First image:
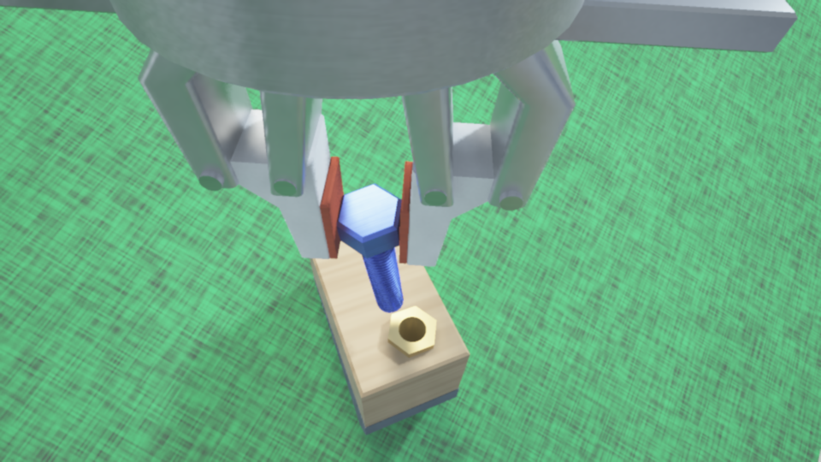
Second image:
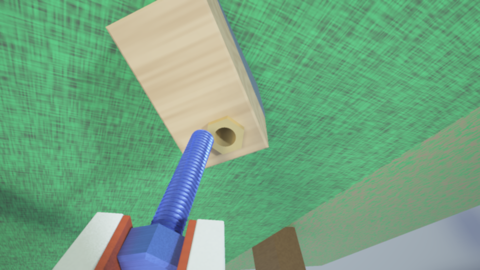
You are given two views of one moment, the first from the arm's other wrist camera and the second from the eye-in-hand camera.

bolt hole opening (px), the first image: x=412, y=329
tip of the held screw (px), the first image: x=390, y=300
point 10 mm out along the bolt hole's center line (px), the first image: x=413, y=316
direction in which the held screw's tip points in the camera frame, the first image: [0.07, 0.52, 0.85]
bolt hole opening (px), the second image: x=224, y=137
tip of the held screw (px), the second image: x=202, y=138
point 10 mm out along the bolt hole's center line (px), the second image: x=223, y=148
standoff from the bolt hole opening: 11.3 mm
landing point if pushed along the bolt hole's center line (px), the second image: x=206, y=126
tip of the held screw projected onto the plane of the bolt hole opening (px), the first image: x=390, y=315
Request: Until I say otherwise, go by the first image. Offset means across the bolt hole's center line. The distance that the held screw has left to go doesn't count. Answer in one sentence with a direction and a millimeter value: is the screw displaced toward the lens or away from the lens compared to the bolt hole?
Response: It is displaced 5.2 mm away from the lens.
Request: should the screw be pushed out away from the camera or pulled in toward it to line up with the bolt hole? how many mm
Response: pulled in toward the camera, 5.2 mm
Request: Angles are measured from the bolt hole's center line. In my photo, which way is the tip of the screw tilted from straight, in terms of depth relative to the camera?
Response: Away from the camera
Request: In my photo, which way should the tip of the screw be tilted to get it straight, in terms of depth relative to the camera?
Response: Toward the camera
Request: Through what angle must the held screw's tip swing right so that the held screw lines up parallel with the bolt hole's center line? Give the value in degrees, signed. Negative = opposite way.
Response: -5
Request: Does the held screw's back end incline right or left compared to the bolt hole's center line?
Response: left
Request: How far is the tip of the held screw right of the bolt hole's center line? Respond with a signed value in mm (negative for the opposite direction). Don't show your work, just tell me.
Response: -8.7
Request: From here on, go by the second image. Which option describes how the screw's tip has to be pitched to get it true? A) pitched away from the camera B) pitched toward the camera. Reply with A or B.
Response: A
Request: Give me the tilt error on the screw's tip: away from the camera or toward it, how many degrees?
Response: Toward the camera, 8°
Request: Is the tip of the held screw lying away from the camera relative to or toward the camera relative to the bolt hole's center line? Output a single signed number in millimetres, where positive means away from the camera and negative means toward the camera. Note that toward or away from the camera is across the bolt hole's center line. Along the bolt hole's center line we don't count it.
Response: -3.3
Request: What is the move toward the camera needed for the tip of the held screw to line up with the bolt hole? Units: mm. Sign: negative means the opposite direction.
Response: -3.3
